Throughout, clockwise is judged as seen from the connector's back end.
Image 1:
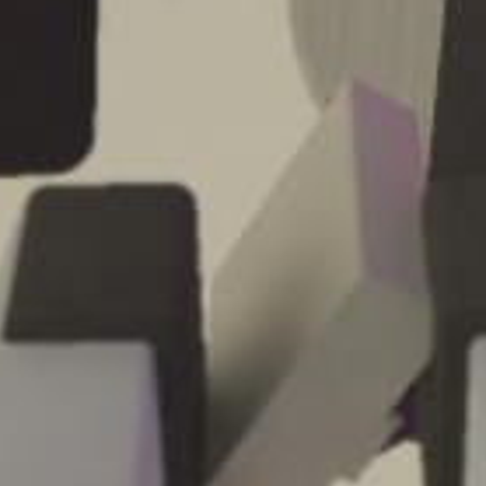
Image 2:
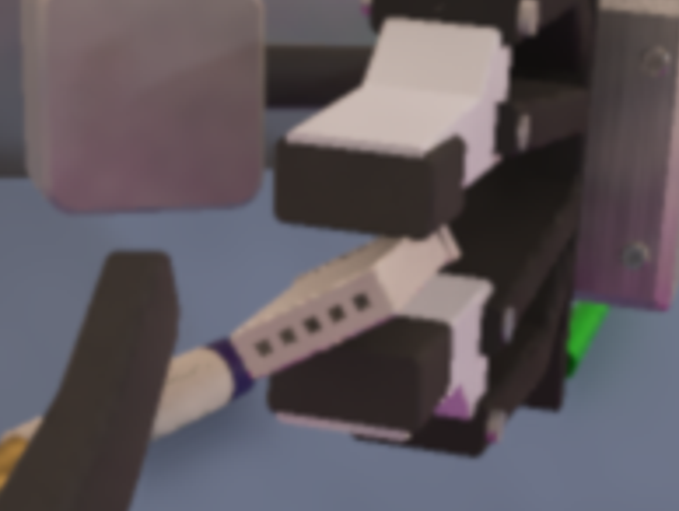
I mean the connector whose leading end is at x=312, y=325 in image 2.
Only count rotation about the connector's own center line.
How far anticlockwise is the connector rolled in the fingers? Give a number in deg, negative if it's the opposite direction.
-32

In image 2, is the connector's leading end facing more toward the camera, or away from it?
toward

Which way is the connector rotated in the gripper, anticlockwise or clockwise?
clockwise

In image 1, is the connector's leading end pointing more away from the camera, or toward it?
away
